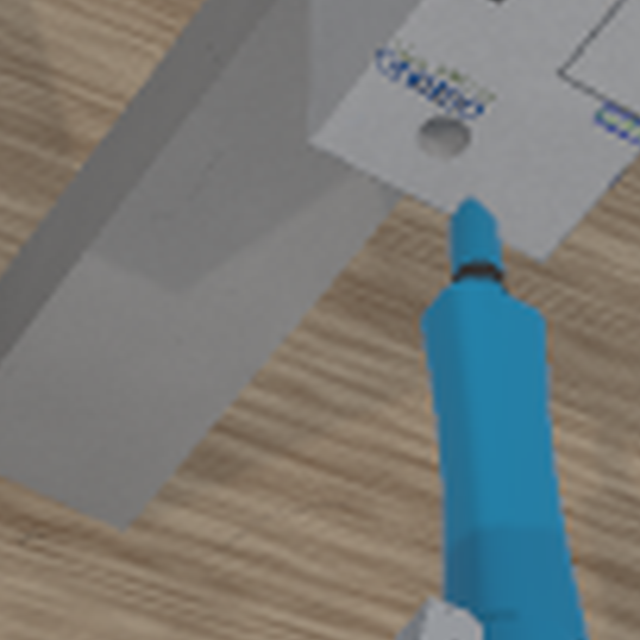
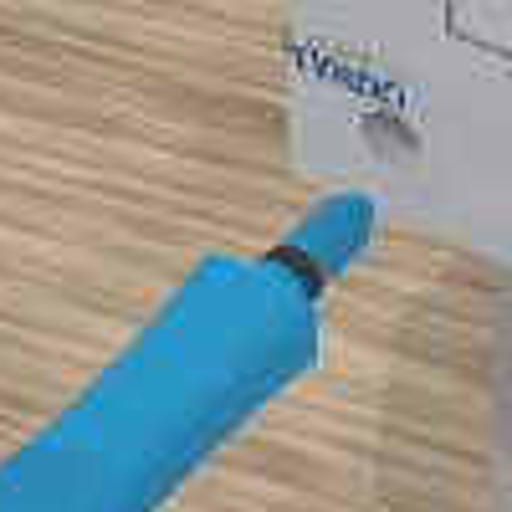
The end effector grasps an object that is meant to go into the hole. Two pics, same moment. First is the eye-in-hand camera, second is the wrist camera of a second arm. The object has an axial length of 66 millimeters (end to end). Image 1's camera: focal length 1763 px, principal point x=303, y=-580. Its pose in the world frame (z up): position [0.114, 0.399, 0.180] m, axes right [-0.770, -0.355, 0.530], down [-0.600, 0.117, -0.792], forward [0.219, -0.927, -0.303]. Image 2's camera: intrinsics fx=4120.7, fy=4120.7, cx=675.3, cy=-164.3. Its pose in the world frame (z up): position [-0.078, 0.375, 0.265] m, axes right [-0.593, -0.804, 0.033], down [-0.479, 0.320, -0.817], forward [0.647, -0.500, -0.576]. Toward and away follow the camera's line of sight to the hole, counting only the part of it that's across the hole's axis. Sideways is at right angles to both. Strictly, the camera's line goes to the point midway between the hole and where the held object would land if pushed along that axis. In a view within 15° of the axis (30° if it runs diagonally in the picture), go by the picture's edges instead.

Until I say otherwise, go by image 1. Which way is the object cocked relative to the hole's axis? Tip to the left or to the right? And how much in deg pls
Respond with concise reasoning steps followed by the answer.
Tip at x=470, y=206
30 mm back along its center line: x=505, y=545
If it were straight, that would be at x=501, y=543
The difference has a component of 4.0 px to the right
At about 14.75 px/mm, that's 4.0 / 14.75 = 0.3 mm
Its rear end leans asin(0.3 / 30) = 1° that way, so its tip points to the left
Answer: left, 1°

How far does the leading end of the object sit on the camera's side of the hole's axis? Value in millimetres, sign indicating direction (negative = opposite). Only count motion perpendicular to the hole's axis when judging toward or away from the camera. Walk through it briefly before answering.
Image 1: tip at x=470, y=206, hole at x=443, y=137
Image 2: tip at x=361, y=204, hole at x=390, y=139
Let g be the gap along the axis, d the offset away from image 1's camera, and s the offset to the right in image 1
s ≈ 1.9 mm
In image 1 it looks 5.4 mm out along the axis: 0.67 g + 0.74 d - 0.01 s = 5.4
In image 2 it looks 1.7 mm across the axis (down is positive): 0.95 d + 0.32 s = 1.7
Solving: g = 6.8 mm, d = 1.1 mm
Answer: -1.1

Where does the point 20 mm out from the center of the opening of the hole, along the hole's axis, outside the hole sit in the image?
x=457, y=327

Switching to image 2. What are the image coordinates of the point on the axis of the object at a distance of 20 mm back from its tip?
x=183, y=384

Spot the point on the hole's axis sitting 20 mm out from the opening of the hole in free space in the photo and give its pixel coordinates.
x=215, y=310

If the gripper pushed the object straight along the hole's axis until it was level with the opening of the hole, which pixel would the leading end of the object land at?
x=418, y=148

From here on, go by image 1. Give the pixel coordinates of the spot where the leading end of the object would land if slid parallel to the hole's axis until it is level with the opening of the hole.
x=465, y=147

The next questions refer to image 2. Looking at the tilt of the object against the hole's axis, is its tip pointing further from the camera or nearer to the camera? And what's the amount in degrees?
0°
